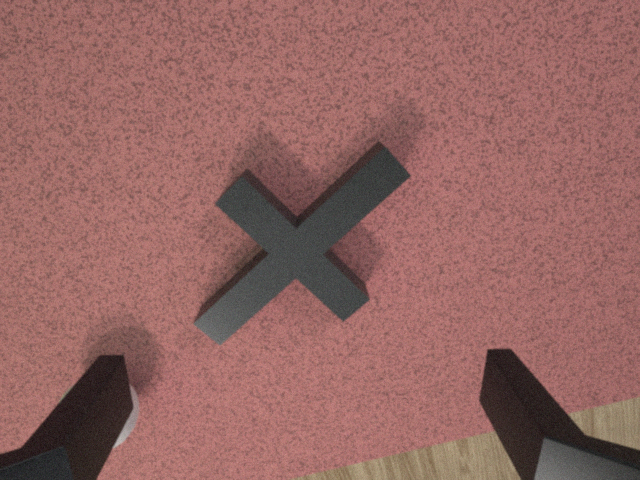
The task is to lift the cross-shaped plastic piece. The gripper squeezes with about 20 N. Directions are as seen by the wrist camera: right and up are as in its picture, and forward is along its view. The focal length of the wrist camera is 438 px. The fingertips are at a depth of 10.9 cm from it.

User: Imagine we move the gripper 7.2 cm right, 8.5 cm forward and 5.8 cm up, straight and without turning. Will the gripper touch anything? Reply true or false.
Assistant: true

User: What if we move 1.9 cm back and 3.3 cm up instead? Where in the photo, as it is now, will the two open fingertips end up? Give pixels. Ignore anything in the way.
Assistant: (87, 248) and (517, 244)

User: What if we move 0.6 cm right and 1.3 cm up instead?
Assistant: (151, 330) and (504, 325)

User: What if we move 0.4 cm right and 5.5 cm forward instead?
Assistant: (203, 334) and (438, 330)
